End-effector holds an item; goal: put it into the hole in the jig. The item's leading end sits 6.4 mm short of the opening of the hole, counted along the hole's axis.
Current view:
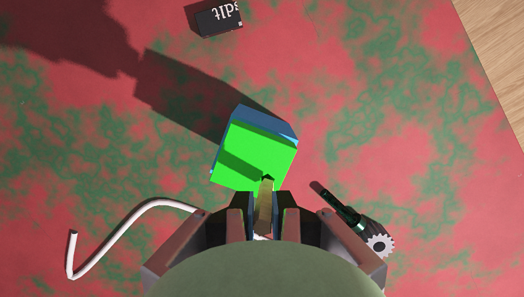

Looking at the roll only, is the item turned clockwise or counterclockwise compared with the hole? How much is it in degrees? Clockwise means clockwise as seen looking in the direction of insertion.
Counterclockwise, 23°

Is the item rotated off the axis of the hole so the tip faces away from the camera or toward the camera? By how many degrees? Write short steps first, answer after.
If it were straight, the item would be seen about 24° from end-on
It's seen about 22° from end-on
Its back end leans 24 - 22 = 2° toward the camera, so its tip points away from the camera
So: Away, 2°

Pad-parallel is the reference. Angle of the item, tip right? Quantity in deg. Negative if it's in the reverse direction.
4

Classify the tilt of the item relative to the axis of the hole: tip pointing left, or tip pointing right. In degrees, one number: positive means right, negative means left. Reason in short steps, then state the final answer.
Tip at (267, 184)
50 mm back along its center line: (262, 224)
If it were straight, that would be at (269, 228)
The difference has a component of 6.5 px left
At about 2.09 px/mm, that's 6.5 / 2.09 = 3.1 mm
Its back end leans asin(3.1 / 50) = 4° that way, so its tip points right
So: 4

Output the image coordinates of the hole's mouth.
(267, 180)

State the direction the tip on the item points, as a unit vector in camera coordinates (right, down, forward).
[0.06, -0.24, 0.97]

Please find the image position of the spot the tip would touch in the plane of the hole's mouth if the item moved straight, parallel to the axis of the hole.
(266, 180)

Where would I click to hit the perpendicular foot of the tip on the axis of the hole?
(267, 184)
